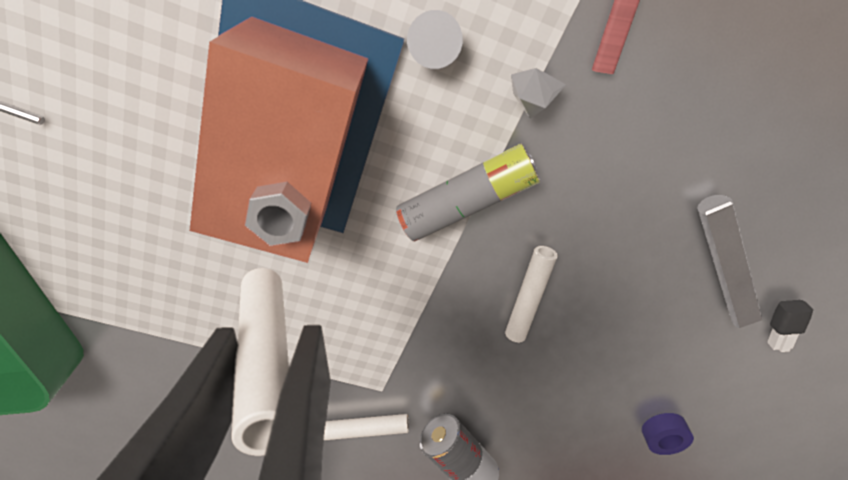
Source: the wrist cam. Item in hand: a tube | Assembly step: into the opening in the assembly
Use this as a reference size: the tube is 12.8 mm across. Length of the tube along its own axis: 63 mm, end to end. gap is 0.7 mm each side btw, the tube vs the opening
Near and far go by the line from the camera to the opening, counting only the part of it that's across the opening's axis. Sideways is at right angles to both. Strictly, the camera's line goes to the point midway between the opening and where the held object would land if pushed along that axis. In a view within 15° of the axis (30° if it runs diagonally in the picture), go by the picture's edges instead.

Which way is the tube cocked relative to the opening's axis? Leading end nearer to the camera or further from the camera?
further

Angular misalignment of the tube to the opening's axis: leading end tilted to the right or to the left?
left

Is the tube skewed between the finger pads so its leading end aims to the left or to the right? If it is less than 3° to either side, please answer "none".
left

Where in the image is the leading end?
[262, 285]

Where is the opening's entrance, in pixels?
[275, 221]

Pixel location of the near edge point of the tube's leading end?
[268, 268]

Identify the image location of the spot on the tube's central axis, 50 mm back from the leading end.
[263, 391]

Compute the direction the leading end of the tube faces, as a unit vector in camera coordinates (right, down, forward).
[-0.29, -0.43, 0.86]

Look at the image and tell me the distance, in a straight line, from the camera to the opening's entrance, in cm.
19.9 cm

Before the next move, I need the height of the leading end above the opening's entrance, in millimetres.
38.0 mm

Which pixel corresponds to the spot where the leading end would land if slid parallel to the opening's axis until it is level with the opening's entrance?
[288, 224]

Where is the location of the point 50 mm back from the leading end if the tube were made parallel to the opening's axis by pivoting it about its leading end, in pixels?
[205, 415]
